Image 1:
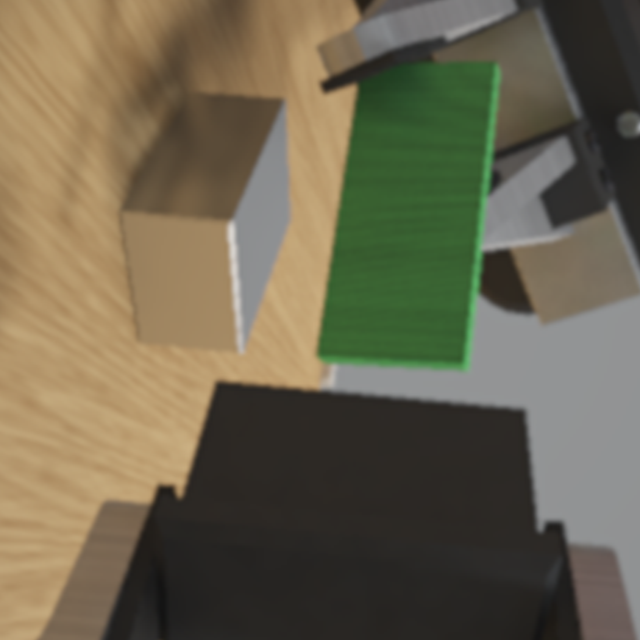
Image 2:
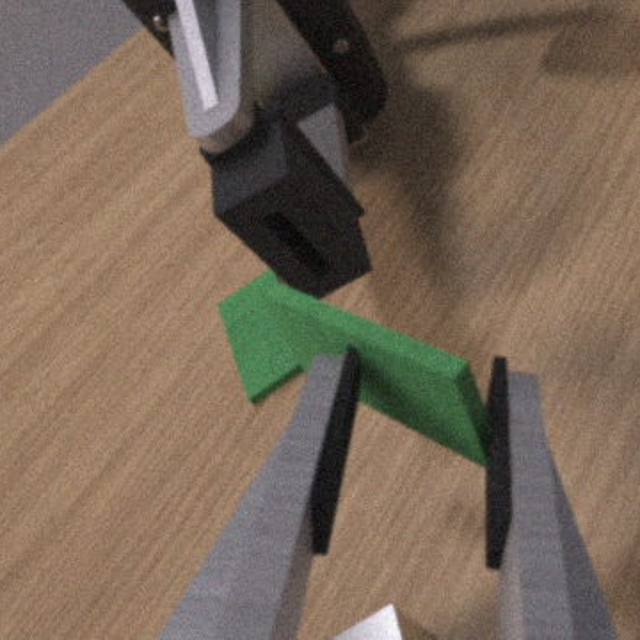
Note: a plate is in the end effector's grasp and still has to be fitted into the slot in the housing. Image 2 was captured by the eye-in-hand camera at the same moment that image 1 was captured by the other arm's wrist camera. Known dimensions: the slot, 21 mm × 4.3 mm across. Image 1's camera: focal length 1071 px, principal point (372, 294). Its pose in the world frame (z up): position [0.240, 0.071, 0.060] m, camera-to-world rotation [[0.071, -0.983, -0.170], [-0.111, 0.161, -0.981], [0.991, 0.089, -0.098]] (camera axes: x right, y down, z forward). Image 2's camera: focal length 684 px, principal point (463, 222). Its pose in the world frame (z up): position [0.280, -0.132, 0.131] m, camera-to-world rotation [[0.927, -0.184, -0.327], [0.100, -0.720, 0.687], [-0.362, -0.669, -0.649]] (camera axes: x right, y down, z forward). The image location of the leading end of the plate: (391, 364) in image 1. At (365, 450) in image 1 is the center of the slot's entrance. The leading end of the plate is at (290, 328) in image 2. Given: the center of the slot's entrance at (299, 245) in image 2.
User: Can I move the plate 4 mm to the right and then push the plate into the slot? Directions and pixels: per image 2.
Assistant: Not yet. Swing the plate's back end 32 degrees to the left and 22 degrees further from the camera, pivoting on its leading end. Turn it 15 degrees anticlockwise, as seen from its back end. Then make that move, and push it straight in.
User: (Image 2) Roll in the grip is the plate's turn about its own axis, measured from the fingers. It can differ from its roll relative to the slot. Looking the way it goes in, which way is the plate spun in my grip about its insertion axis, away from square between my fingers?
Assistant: Counterclockwise
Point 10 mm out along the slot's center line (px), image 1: (370, 395)
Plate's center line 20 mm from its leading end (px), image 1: (409, 223)
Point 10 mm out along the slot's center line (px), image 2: (306, 280)
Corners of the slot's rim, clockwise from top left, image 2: (260, 220), (279, 209), (335, 269), (318, 278)
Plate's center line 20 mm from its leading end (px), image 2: (363, 363)
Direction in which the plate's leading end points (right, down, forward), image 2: [-0.76, -0.18, 0.63]
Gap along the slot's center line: 22 mm
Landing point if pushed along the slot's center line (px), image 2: (277, 248)
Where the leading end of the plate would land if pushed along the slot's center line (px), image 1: (383, 477)
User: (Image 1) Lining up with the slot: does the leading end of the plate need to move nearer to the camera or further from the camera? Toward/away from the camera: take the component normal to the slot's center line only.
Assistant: Nearer
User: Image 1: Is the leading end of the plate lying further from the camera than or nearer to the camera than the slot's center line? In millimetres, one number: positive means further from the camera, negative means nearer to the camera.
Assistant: +4
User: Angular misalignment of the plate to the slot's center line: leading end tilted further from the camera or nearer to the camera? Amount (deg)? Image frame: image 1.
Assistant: 38 degrees further
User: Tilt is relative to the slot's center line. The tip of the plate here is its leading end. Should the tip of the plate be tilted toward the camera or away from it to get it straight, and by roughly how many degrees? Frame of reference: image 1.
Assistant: Toward the camera, 38°
